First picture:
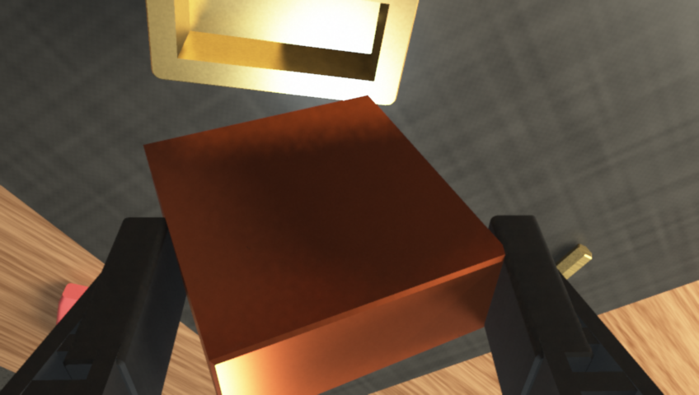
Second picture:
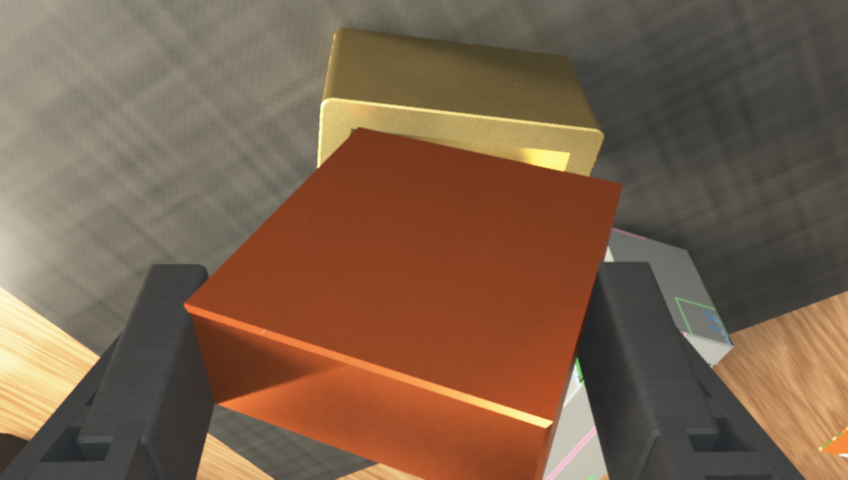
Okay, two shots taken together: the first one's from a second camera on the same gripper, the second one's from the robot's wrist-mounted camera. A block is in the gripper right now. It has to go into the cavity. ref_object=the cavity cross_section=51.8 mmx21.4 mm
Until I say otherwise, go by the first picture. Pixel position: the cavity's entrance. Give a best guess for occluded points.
(280, 31)
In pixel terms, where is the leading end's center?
(265, 153)
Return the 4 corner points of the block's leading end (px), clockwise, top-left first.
(146, 144), (364, 96), (361, 160), (164, 212)
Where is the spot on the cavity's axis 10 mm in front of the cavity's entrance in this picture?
(277, 49)
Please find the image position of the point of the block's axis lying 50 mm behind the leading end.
(358, 318)
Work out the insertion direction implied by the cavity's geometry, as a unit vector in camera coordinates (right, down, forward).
[-0.03, -0.64, 0.77]
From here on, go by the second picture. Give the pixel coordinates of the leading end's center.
(480, 197)
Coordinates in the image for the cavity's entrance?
(454, 178)
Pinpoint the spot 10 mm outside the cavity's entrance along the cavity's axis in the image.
(456, 203)
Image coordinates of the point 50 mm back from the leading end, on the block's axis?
(370, 385)
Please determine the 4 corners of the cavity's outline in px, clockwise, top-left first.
(350, 128), (570, 153), (546, 223), (343, 203)
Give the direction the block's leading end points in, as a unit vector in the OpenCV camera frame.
[0.37, -0.57, 0.74]
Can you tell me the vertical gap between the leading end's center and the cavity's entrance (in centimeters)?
2.98 cm
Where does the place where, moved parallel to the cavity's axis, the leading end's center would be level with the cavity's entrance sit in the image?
(468, 119)
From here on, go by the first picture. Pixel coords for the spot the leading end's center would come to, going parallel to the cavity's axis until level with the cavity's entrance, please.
(275, 89)
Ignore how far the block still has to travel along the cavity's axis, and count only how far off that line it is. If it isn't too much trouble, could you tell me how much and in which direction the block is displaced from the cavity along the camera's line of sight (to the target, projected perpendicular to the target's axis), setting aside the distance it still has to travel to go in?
16.5 mm away from the camera
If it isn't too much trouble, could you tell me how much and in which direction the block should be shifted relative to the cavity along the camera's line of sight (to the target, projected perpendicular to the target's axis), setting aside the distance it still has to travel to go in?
16.5 mm toward the camera
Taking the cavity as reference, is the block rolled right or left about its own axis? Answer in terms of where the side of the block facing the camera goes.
left
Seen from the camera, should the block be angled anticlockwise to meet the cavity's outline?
No
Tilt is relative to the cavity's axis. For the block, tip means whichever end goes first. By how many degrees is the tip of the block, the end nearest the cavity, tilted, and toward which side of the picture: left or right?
23° to the left
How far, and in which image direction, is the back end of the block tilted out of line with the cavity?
23° to the right
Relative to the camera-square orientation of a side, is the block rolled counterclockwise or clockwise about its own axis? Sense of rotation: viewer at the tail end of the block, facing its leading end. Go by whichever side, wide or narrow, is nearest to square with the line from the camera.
clockwise
